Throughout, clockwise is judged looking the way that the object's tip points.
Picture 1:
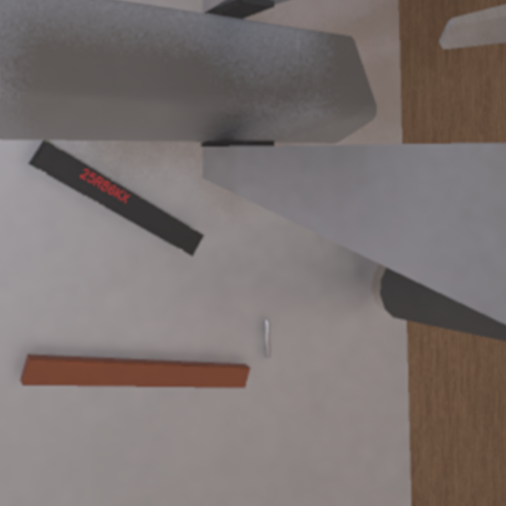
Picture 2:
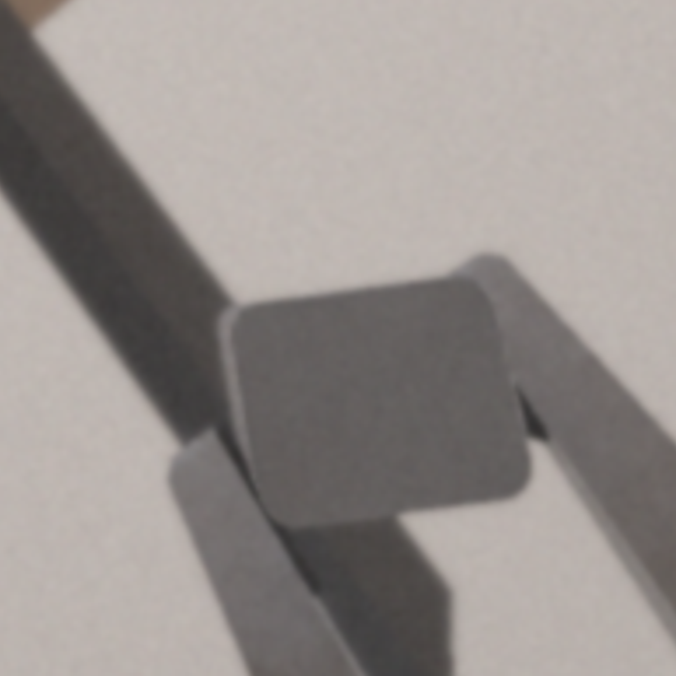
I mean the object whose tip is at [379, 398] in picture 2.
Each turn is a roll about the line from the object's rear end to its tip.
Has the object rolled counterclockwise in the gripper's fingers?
yes
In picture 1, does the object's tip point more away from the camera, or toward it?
away
